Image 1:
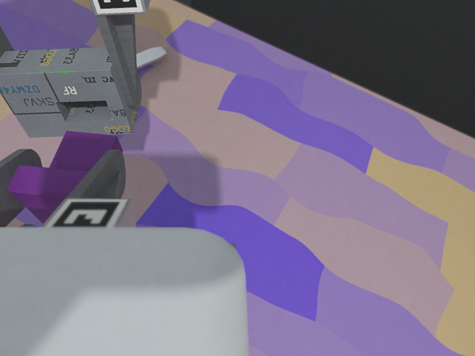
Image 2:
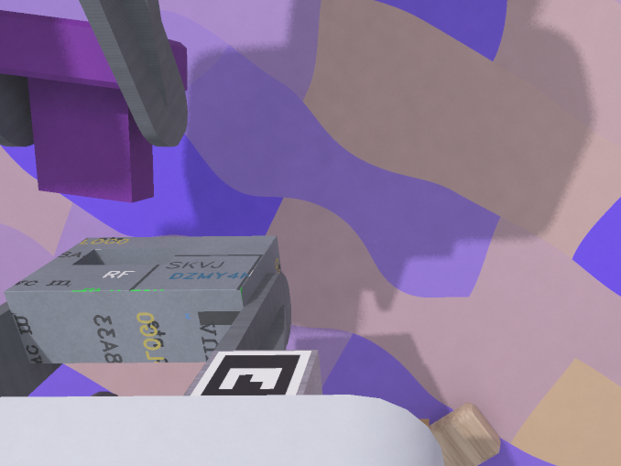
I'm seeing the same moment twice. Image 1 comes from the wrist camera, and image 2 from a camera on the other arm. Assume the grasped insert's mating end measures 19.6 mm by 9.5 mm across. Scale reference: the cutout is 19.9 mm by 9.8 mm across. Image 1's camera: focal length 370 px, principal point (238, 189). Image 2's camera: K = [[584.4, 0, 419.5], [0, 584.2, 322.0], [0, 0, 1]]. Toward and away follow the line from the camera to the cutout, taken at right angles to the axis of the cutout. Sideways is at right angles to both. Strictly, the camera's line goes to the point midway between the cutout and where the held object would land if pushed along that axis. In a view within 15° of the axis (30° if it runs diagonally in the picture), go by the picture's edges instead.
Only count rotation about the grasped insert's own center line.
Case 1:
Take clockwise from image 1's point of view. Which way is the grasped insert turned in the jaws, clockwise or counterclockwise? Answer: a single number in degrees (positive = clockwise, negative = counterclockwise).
0
